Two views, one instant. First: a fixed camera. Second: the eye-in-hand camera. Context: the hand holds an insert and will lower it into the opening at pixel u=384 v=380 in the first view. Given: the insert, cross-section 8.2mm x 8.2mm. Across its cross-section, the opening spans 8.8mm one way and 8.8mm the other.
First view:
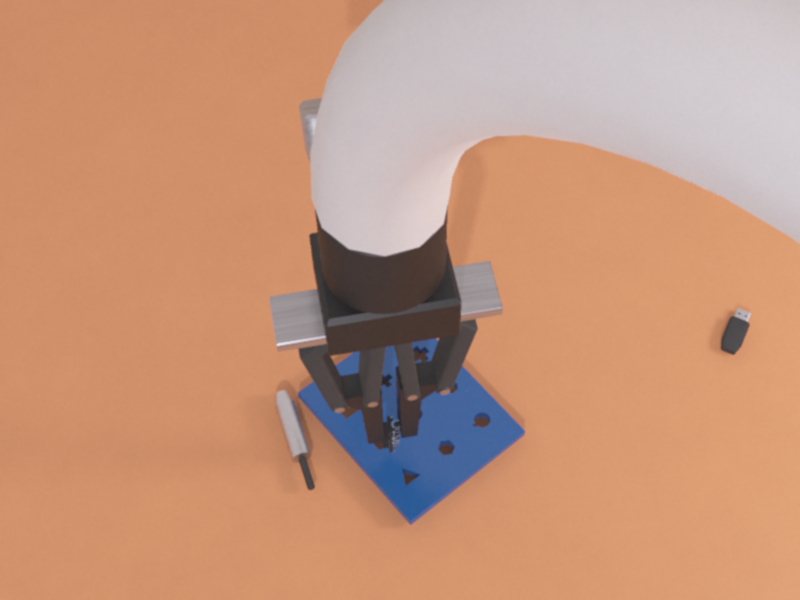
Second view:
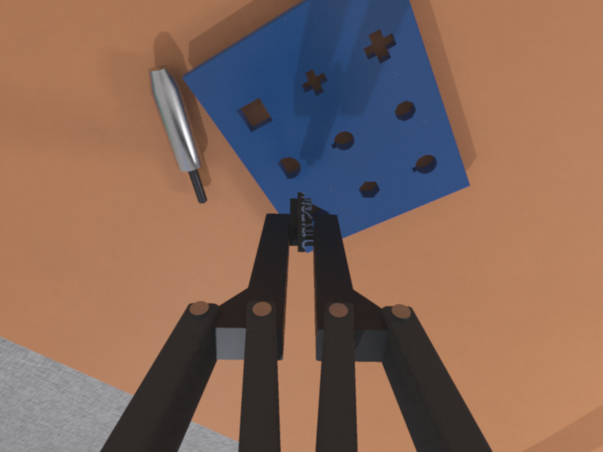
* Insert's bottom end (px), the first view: (390, 444)
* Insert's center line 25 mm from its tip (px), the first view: (391, 423)
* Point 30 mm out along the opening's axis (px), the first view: (384, 353)
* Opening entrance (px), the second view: (314, 82)
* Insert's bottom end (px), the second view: (300, 201)
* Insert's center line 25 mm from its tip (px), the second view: (301, 242)
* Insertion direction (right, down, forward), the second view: [-0.01, -0.60, 0.80]
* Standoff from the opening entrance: 11 mm
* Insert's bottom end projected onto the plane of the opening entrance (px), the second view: (300, 186)
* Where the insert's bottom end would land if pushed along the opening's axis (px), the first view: (390, 454)
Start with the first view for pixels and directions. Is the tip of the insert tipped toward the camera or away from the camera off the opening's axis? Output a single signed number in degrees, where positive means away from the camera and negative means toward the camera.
0.3
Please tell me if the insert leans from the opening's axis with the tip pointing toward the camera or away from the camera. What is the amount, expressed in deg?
Away, 0.3 deg
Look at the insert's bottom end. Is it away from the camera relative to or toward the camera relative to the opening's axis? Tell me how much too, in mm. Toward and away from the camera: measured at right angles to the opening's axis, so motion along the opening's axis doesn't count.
Toward, 42 mm
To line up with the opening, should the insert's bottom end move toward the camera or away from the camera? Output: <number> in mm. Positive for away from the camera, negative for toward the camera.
42
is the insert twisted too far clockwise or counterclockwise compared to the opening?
clockwise
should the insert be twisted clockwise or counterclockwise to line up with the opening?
counterclockwise
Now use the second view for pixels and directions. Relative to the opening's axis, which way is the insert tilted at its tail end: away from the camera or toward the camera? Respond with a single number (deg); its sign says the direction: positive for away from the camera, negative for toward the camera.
0.4
